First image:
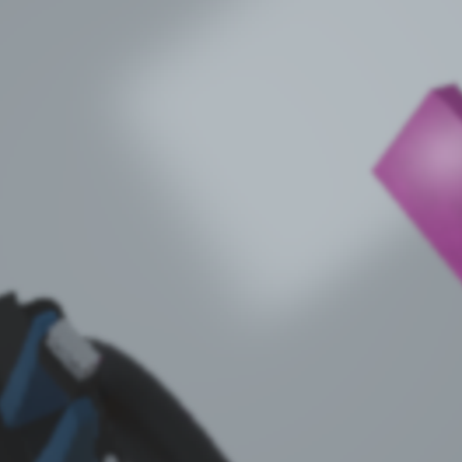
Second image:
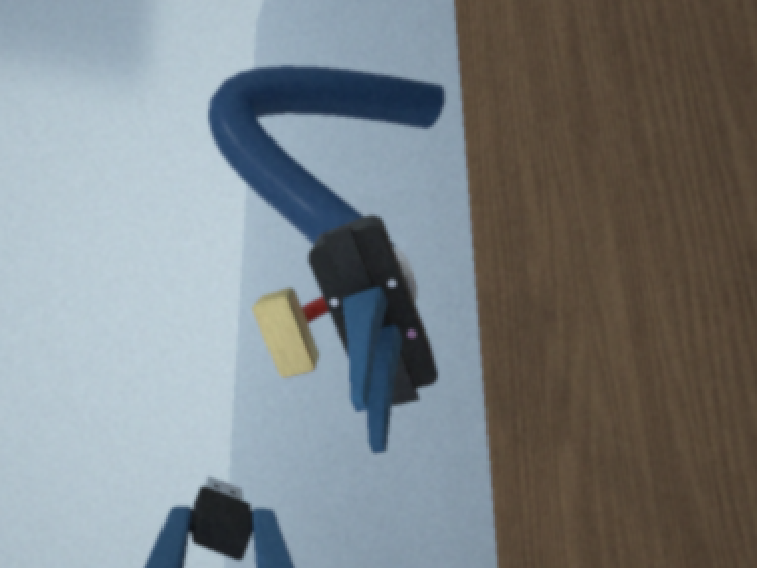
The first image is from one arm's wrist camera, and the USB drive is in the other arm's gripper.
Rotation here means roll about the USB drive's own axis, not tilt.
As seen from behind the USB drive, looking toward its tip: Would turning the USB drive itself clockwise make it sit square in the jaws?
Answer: No
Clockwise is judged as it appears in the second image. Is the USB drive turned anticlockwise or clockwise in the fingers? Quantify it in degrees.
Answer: Clockwise, 19°
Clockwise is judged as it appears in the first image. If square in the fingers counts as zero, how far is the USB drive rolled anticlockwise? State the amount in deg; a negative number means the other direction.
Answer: 19
